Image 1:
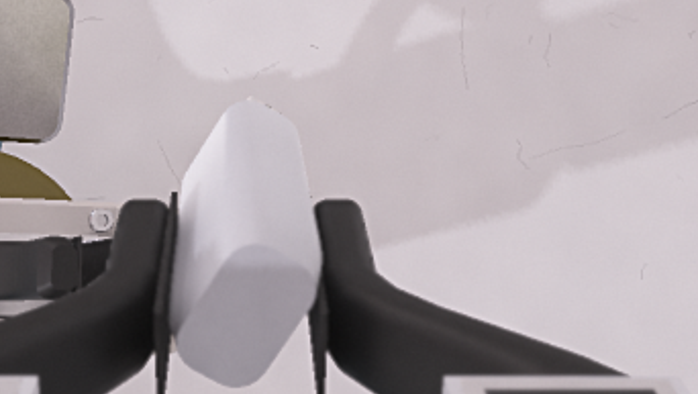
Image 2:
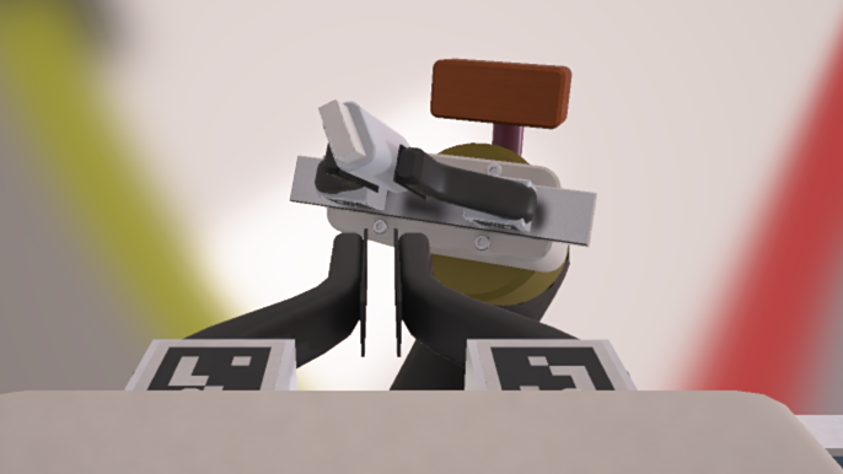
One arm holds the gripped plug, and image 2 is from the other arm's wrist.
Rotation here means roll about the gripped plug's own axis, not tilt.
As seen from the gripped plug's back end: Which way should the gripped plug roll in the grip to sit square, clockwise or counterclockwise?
Counterclockwise
